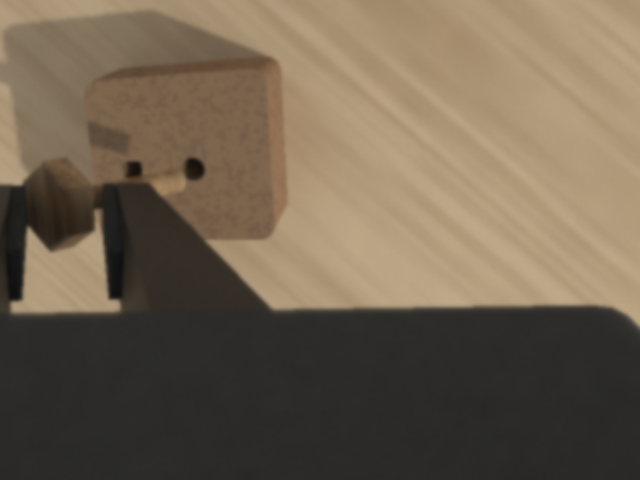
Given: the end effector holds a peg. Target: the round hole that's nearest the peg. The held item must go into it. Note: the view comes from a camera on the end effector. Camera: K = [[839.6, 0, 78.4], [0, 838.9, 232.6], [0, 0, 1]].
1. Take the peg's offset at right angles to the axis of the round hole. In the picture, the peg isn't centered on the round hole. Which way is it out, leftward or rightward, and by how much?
Leftward, 0.8 mm
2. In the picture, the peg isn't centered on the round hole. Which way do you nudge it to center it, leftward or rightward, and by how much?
Rightward, 0.8 mm
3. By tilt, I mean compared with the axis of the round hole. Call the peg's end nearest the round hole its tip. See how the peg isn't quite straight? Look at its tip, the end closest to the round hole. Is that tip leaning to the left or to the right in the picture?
Right
